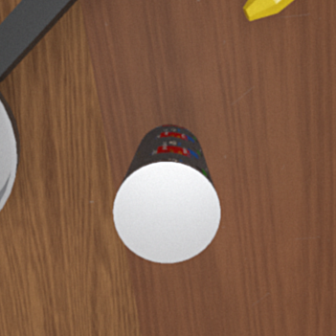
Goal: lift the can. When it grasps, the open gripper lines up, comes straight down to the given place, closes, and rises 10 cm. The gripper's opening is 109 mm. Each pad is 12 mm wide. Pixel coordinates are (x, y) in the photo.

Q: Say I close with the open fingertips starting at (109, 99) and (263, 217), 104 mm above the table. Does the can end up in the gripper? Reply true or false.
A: false
